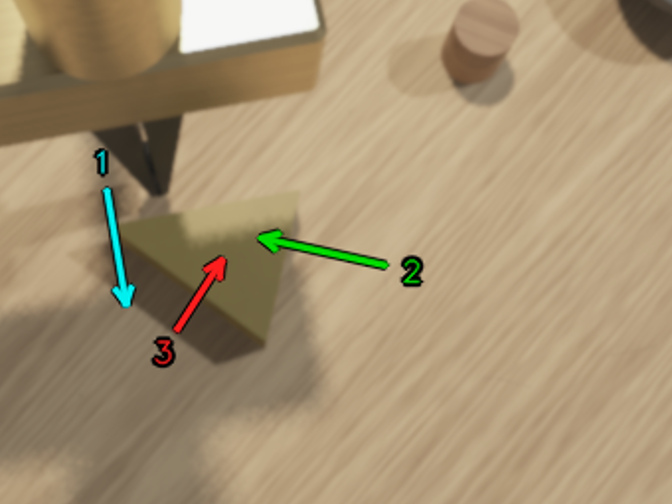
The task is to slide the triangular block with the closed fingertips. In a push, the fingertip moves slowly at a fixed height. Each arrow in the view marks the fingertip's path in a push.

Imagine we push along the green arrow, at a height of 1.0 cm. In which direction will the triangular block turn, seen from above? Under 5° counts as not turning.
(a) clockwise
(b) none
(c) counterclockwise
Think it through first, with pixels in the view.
The push goes from (384, 265) to (261, 238).
In the view, it goes mostly left.
The center of mass is at (225, 257).
The push's line passes above the center of mass.
Pushing left, above the center of mass, turns it counterclockwise.
Answer: c
